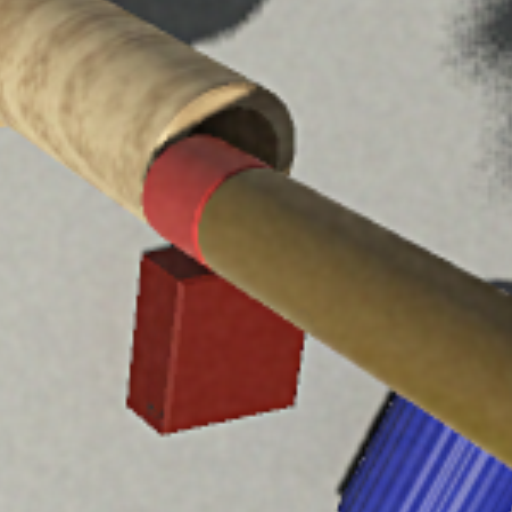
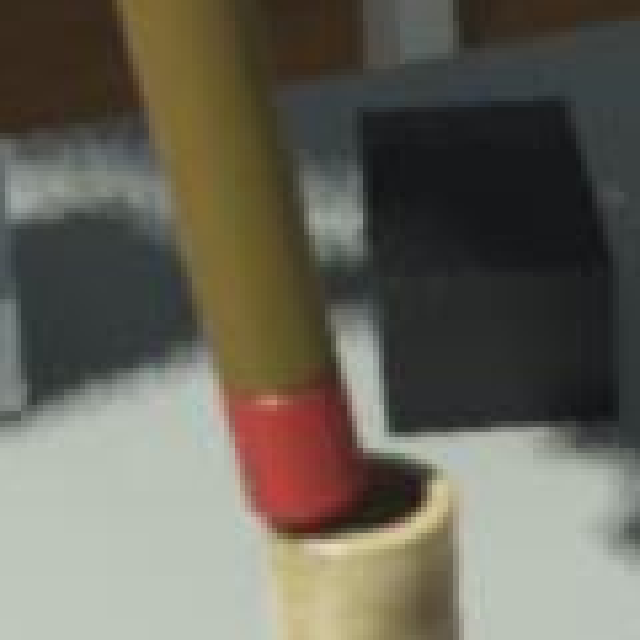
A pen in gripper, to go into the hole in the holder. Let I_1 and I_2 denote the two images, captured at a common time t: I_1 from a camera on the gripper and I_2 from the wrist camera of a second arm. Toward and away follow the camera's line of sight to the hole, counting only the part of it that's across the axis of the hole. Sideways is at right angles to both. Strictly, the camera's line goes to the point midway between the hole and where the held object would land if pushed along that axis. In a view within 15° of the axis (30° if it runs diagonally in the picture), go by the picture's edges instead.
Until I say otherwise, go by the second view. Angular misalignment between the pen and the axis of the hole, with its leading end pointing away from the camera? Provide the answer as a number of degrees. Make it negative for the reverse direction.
-2

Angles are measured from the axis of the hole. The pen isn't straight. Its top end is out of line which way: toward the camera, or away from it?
away
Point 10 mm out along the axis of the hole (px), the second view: (352, 392)
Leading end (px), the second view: (310, 498)
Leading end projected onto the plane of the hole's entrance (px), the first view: (177, 179)
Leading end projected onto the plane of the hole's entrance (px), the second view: (311, 517)
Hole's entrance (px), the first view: (222, 168)
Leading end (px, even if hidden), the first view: (188, 186)
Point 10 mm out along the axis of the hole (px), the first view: (283, 206)

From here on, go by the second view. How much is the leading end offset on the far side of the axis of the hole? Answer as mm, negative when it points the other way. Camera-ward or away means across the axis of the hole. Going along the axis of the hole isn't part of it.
-3

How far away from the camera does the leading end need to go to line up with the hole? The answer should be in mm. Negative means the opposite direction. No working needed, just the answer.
3

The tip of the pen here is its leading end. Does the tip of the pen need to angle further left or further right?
Further left

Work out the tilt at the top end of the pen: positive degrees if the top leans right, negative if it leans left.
-9°
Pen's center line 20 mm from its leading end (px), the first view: (291, 248)
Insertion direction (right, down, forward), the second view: [-0.01, 0.90, 0.44]
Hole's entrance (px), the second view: (358, 497)

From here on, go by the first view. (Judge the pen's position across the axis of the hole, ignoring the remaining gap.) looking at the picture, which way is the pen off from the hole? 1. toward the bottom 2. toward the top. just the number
1

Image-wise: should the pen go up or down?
Up
